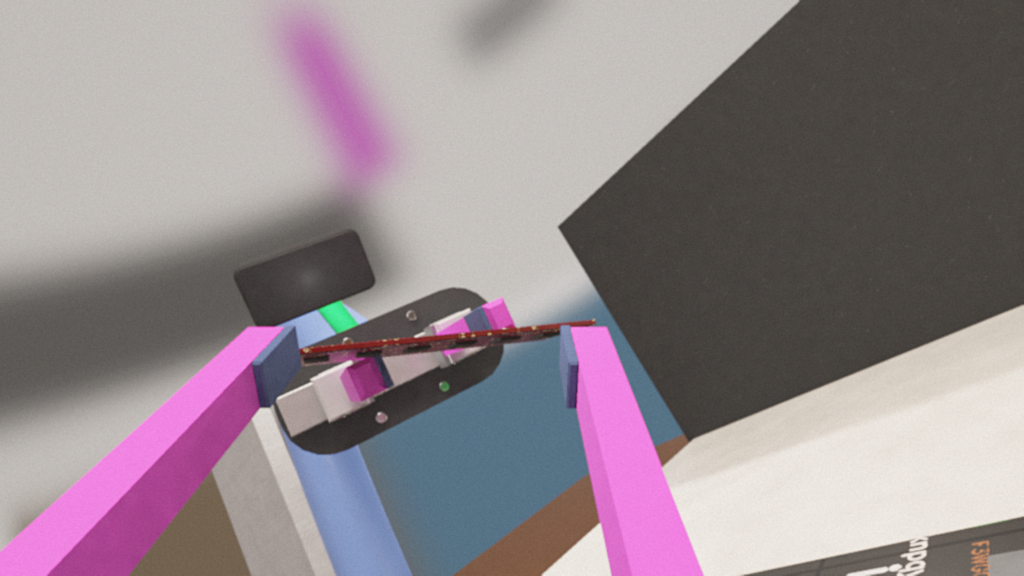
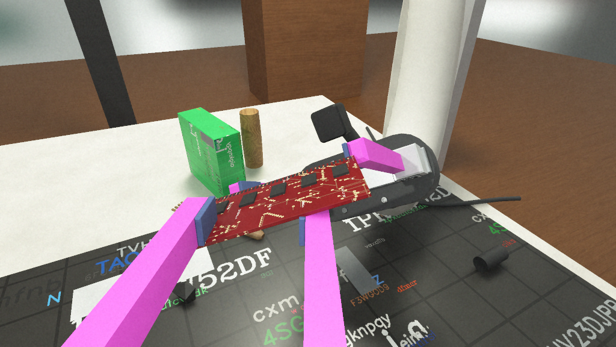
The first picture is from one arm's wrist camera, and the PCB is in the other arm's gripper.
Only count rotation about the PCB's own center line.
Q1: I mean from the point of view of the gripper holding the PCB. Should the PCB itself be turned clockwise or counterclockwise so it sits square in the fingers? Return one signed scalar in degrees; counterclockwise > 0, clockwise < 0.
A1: -19

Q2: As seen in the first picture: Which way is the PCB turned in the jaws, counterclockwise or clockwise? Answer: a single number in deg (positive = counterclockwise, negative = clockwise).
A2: -19

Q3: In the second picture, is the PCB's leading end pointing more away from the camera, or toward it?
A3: Away

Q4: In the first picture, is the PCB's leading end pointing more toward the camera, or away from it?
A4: Toward
